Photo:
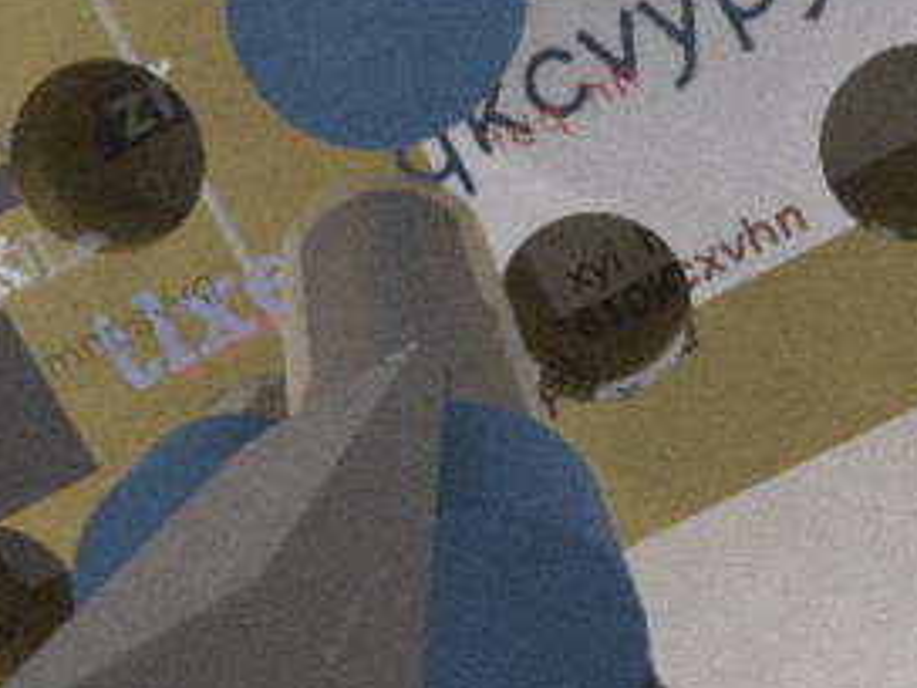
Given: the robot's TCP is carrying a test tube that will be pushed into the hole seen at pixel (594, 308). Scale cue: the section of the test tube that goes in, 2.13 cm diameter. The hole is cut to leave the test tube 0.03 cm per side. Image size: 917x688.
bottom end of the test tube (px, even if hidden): (386, 265)
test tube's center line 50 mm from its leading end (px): (438, 535)
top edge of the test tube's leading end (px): (385, 177)
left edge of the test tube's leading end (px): (290, 273)
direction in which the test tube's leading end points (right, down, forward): [-0.17, -0.41, 0.89]
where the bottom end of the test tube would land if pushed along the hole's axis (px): (407, 235)
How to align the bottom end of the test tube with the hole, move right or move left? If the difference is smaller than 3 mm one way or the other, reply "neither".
right
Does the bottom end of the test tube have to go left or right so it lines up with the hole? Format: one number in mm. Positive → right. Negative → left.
20.7
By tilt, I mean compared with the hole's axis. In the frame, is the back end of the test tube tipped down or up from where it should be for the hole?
down
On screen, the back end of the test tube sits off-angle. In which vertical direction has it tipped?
Down
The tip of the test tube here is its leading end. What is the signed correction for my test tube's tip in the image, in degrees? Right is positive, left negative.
12°
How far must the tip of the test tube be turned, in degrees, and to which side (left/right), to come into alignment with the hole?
12 degrees, right
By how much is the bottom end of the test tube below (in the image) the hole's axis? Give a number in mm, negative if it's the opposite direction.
-8.1
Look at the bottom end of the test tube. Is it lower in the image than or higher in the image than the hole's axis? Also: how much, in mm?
higher, 8.1 mm
